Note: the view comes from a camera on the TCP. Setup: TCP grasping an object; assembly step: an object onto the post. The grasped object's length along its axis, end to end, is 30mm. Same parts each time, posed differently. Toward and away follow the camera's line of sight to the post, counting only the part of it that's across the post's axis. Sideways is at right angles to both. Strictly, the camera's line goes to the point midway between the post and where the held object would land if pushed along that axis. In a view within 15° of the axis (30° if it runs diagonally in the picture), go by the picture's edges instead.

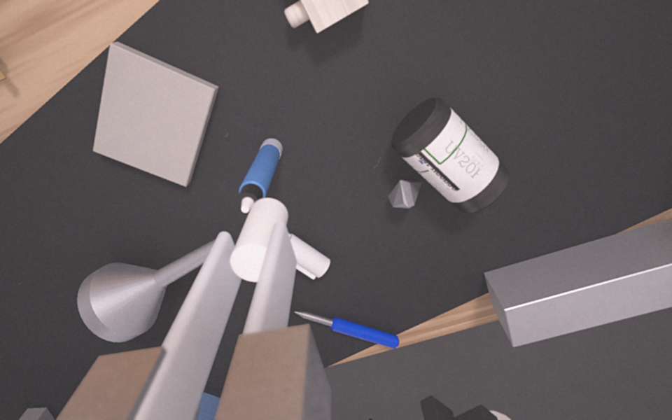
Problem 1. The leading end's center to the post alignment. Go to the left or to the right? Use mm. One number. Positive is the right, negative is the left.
-9.1

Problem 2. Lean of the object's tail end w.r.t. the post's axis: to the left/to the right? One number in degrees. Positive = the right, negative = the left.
0
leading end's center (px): (269, 214)
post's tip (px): (245, 209)

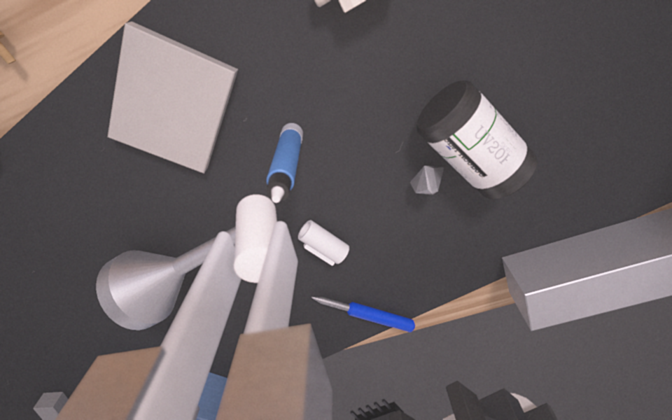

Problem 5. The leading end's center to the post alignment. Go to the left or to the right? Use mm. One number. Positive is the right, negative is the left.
5.8

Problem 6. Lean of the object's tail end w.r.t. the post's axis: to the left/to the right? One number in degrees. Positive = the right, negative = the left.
10
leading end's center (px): (256, 210)
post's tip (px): (275, 199)

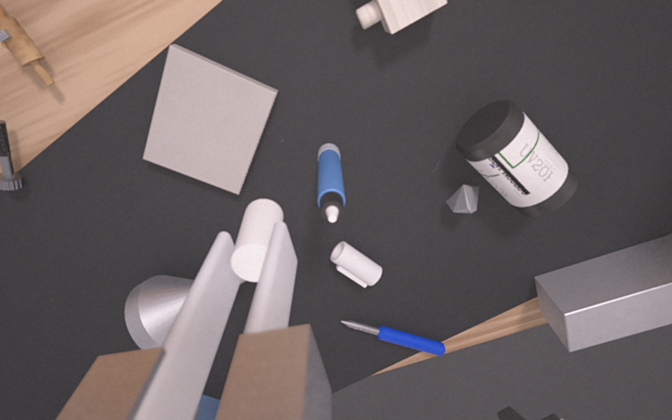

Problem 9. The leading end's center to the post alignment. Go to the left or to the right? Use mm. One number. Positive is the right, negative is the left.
25.1

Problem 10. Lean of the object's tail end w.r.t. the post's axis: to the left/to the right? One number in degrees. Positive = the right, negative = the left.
2
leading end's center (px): (264, 215)
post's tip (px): (332, 218)

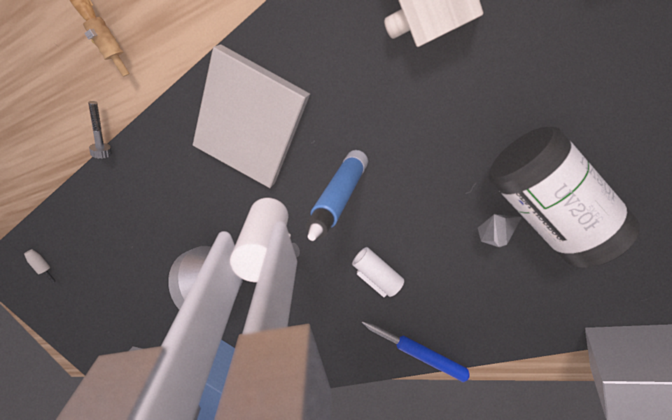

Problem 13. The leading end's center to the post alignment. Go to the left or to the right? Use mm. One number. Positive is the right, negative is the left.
17.7

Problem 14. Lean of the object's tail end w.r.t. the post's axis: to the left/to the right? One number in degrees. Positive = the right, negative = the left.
12
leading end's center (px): (269, 214)
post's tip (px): (311, 237)

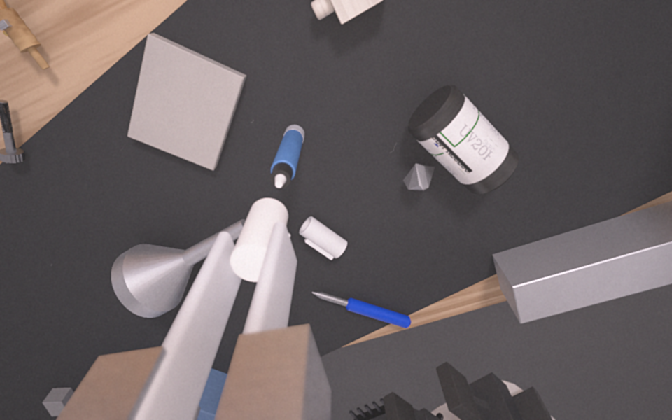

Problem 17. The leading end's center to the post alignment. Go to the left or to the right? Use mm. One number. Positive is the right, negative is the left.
0.0

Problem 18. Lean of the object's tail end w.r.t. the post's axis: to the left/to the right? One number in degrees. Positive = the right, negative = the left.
0
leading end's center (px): (269, 214)
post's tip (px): (278, 184)

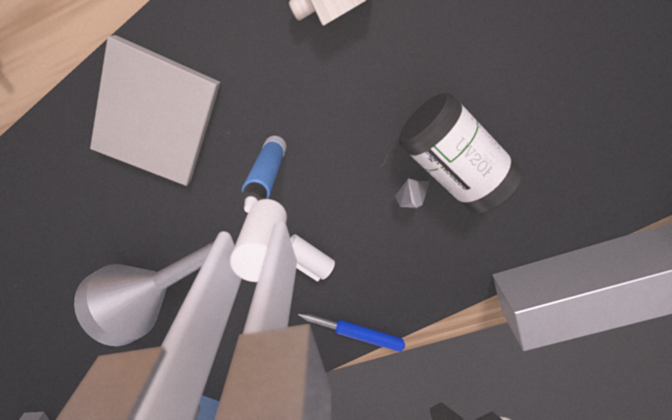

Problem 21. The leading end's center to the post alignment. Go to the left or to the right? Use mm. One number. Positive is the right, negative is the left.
-7.5

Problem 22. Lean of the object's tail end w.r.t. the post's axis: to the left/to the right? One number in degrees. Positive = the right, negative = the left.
1
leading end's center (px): (267, 216)
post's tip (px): (248, 209)

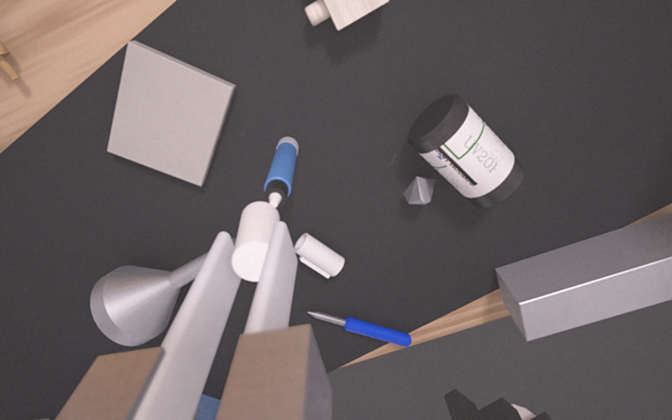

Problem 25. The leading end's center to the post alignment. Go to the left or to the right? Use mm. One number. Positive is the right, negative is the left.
3.3

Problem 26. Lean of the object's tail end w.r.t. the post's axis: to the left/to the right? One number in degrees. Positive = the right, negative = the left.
4
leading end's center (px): (260, 218)
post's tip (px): (273, 204)

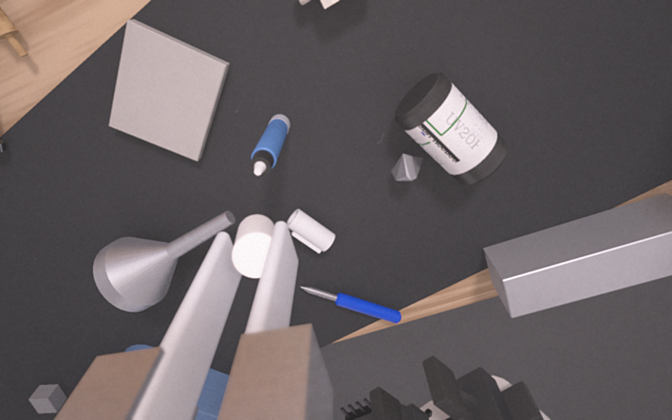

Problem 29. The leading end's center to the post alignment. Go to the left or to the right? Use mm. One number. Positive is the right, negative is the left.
-8.4

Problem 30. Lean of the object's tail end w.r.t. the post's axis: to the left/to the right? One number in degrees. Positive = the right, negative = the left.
3
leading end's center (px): (256, 232)
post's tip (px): (257, 172)
